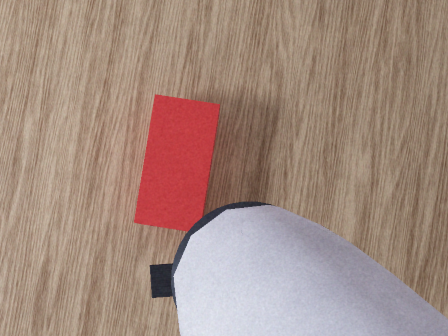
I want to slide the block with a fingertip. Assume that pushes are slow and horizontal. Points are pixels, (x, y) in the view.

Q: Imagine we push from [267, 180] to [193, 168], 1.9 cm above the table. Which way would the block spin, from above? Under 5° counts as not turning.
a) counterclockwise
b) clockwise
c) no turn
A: c
